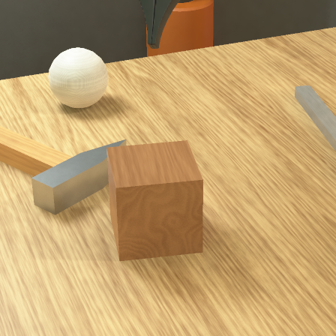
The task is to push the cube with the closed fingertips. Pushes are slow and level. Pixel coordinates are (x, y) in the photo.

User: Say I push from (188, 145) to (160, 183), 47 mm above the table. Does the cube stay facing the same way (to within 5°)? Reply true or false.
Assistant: false
